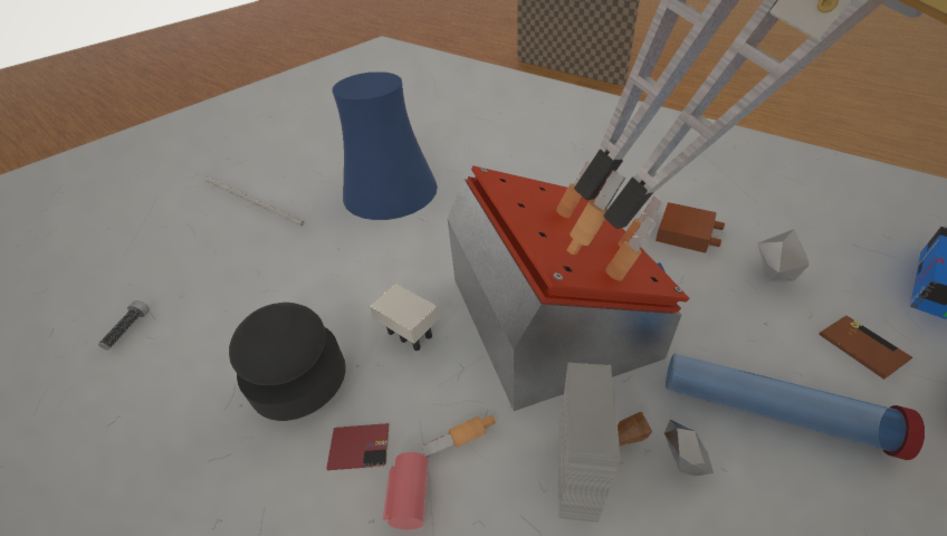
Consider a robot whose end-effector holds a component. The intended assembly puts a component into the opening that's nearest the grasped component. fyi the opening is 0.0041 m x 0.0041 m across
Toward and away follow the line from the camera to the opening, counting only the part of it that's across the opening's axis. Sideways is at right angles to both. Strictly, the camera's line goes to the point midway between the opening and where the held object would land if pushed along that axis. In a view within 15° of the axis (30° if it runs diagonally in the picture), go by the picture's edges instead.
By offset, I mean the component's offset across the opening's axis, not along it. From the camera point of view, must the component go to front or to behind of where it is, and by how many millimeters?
To behind, 2.7 mm

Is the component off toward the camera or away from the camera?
toward the camera

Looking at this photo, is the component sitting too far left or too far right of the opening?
It's sitting too far left.
